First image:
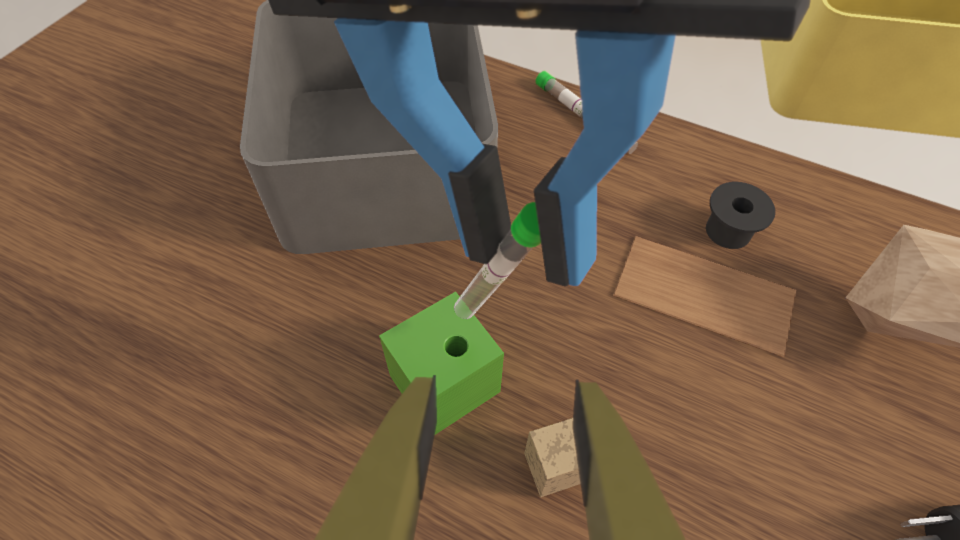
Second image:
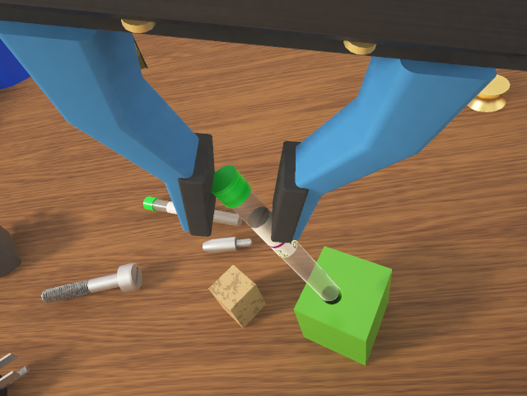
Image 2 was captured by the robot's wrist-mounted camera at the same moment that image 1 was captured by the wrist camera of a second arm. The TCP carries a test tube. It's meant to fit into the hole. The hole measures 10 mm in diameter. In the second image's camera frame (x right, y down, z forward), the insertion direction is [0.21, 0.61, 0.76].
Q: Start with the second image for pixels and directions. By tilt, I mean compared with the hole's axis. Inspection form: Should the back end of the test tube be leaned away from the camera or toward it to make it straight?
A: The back end should be leaned 4° toward the camera.
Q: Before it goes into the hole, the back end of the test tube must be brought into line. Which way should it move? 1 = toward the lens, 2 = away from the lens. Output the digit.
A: 1
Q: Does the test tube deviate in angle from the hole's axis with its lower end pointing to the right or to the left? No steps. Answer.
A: Right
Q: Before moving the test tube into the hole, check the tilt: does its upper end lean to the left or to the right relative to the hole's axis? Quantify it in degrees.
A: 19° left
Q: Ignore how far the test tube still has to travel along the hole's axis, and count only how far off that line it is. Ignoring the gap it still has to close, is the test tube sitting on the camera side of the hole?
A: Yes
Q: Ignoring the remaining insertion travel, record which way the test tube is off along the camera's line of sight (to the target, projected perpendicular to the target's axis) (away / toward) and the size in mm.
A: Toward, 7.7 mm
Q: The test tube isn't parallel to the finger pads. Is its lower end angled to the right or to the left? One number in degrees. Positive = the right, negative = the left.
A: 35
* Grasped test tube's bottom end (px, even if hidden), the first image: x=464, y=309
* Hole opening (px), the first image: x=456, y=345
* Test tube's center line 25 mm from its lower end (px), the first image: x=480, y=288
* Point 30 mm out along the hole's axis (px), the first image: x=454, y=310
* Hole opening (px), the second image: x=331, y=294
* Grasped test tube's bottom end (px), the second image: x=330, y=292
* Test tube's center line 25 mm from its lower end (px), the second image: x=306, y=267
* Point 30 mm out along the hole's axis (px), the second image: x=327, y=266
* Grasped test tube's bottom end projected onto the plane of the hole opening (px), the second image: x=333, y=309
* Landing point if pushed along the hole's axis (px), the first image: x=464, y=331
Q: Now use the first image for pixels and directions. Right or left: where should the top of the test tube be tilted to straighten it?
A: left
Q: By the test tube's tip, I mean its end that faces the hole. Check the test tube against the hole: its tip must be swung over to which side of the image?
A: Right
